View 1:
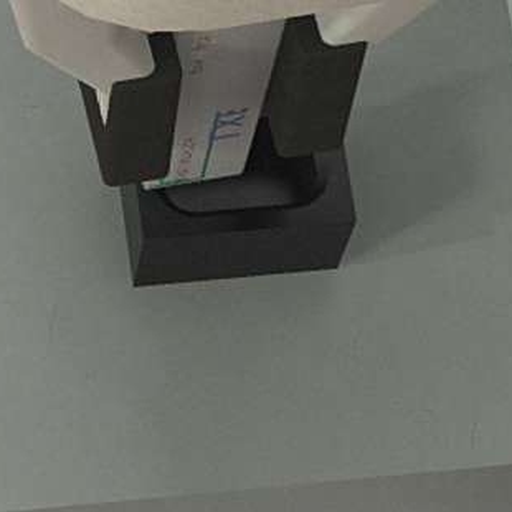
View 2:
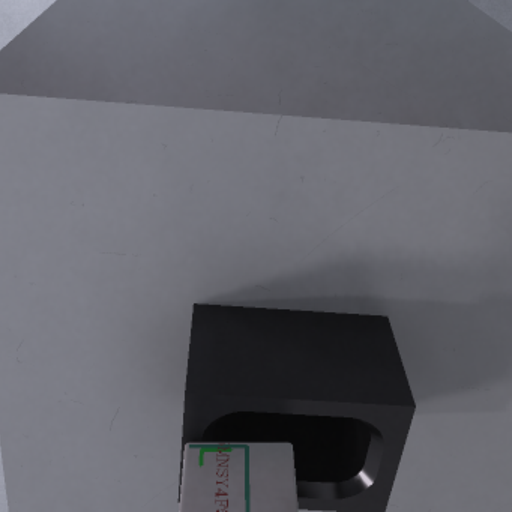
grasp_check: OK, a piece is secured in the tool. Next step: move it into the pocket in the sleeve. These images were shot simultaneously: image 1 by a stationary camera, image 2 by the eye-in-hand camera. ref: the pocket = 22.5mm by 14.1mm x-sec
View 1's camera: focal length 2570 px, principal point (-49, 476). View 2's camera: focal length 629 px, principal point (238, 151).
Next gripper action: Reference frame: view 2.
Roll the piece 4.7° clockwise, as seen from its back end. Move the piece 7 mm right. Then slide it straight in.
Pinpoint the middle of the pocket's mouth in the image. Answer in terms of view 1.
(239, 158)
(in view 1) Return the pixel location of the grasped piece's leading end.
(188, 162)
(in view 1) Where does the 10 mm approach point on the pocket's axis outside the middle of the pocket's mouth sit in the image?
(247, 128)
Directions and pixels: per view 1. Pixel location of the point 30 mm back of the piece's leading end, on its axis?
(211, 67)
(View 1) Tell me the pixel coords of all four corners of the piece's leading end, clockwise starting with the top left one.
(138, 153), (231, 138), (239, 171), (146, 187)
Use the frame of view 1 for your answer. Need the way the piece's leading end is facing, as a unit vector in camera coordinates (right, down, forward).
[-0.01, 0.31, 0.95]
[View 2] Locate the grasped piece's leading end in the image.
(238, 455)
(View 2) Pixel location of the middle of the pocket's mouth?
(291, 457)
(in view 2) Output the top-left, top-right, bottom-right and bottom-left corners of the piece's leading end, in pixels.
(189, 441), (288, 441), (287, 468), (190, 468)
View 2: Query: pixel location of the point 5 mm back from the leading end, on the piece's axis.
(238, 488)
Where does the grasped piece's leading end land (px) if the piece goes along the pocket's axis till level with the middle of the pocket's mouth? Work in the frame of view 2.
(238, 454)
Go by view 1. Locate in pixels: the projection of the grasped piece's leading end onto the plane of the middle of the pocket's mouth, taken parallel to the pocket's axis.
(188, 163)
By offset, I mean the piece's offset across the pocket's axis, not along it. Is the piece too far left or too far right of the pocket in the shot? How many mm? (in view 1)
Left, 7 mm
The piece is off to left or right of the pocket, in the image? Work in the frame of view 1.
Left
